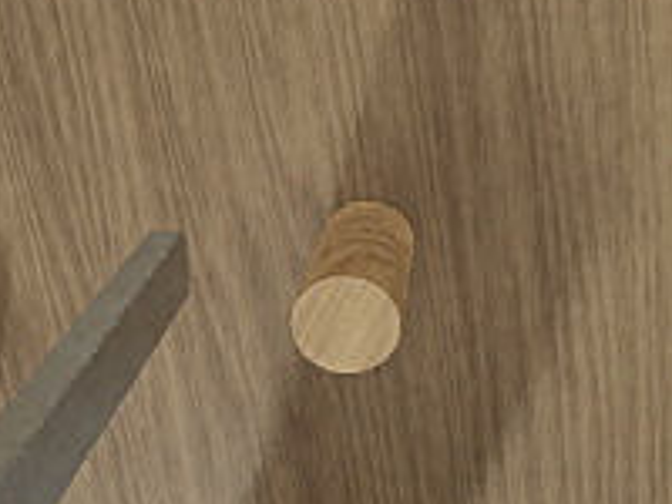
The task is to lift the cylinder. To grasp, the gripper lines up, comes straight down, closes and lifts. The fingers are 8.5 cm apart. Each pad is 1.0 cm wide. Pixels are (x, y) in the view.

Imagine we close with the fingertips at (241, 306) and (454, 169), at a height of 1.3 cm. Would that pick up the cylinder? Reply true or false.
true
